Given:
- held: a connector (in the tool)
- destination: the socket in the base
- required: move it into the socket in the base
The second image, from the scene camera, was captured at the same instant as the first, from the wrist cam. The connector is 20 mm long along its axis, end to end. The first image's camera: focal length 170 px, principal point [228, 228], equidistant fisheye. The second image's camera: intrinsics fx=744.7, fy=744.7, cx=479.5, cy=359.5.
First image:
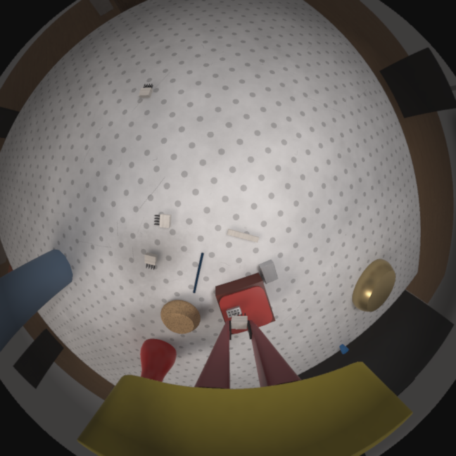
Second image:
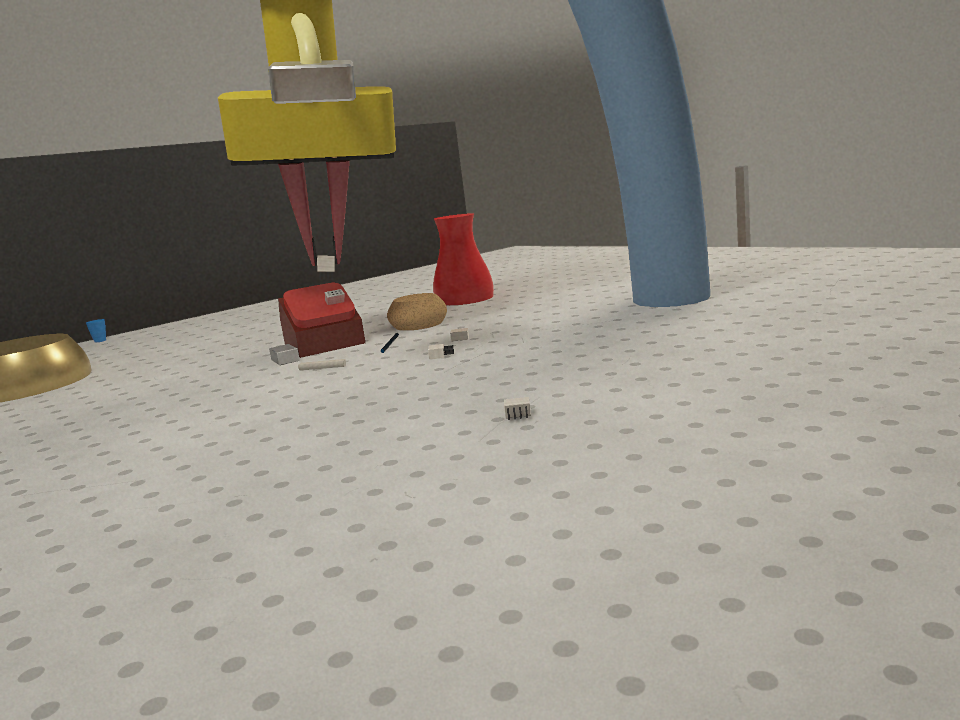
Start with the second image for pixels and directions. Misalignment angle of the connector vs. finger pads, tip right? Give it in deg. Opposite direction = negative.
-6

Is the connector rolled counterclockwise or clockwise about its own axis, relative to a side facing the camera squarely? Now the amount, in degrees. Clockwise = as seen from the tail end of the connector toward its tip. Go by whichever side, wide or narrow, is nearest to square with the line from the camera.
Hard to tell from this view: somewhere between 14° clockwise and 19° counterclockwise. I'd look again from closer, or from another side.

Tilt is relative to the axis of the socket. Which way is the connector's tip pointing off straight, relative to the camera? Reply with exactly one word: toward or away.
toward

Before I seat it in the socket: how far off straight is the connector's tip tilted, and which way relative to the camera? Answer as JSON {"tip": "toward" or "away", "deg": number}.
{"tip": "toward", "deg": 15}

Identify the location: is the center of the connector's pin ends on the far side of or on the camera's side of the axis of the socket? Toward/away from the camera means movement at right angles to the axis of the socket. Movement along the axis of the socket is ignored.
Camera's side

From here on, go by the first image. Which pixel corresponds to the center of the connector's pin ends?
[240, 314]

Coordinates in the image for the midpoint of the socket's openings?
[233, 312]

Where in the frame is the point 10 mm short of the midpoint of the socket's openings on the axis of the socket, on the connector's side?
[233, 315]

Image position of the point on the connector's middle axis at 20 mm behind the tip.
[239, 325]

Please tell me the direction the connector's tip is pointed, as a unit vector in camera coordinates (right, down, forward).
[0.10, -0.06, 0.99]

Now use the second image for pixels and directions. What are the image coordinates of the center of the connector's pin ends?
[326, 278]

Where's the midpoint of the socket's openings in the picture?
[334, 292]

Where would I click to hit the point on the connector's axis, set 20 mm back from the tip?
[326, 256]

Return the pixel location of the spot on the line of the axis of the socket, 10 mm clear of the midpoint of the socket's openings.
[334, 283]

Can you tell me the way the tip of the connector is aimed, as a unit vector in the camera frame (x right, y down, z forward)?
[-0.08, 0.92, 0.39]

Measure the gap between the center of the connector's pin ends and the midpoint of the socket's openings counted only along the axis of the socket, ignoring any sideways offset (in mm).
16.7 mm

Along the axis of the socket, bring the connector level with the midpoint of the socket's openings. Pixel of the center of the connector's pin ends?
[326, 294]

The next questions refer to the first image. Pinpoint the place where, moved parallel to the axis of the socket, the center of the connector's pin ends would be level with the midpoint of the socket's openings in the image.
[240, 310]

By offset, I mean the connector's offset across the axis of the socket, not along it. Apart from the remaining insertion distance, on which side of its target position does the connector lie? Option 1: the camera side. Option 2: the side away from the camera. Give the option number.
1
